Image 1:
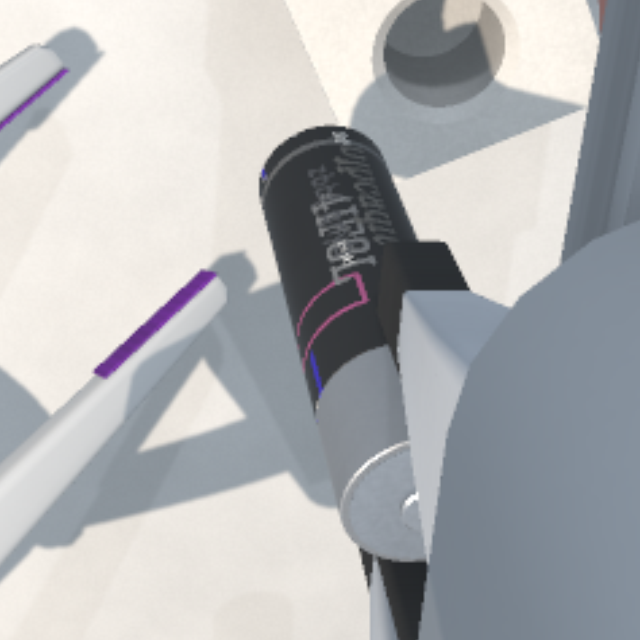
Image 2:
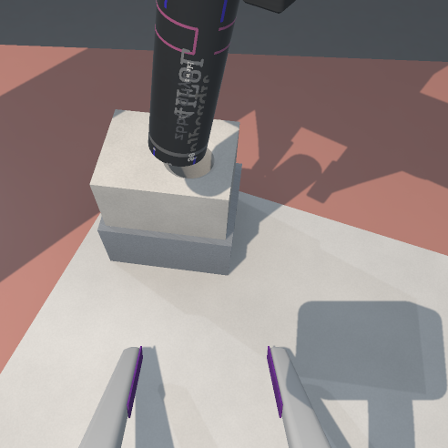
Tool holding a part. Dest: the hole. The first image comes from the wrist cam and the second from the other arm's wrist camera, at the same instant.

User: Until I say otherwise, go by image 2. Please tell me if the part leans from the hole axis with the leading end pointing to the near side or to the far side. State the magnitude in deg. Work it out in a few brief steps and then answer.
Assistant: If it were straight, the part would be seen about 45° from end-on
It's seen about 48° from end-on
Its tail end leans 48 - 45 = 3° to the far side, so its leading end points to the near side
So: Near side, 3°

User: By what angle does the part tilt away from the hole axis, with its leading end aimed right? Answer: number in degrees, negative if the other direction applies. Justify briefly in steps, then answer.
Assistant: Leading end at (177, 145)
30 mm back along its center line: (190, 54)
If it were straight, that would be at (170, 56)
The difference has a component of 20.4 px right
At about 4.03 px/mm, that's 20.4 / 4.03 = 5.1 mm
Its tail end leans asin(5.1 / 30) = 10° that way, so its leading end points left
So: -10

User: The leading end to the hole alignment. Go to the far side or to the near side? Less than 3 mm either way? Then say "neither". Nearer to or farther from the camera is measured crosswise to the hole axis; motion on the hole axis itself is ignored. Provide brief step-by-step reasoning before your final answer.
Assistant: Image 2: leading end at (177, 145), hole at (191, 156)
Image 1: leading end at (322, 181), hole at (445, 54)
Let g be the gap along the axis, d the offset away from image 2's camera, and s the offset to the right in image 2
s ≈ -4.5 mm
In image 2 it looks 3.4 mm out along the axis: 0.68 g + 0.73 d + 0.01 s = 3.4
In image 1 it looks -21.8 mm across the axis (right is positive): 0.98 d + 0.22 s = -21.8
Solving: g = 27.9 mm, d = -21.2 mm
So: Far side
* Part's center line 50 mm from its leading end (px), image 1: (397, 408)
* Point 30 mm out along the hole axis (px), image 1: (472, 127)
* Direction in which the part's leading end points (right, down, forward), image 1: [-0.06, -0.62, 0.78]
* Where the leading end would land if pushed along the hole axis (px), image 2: (181, 200)
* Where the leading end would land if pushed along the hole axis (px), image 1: (315, 110)
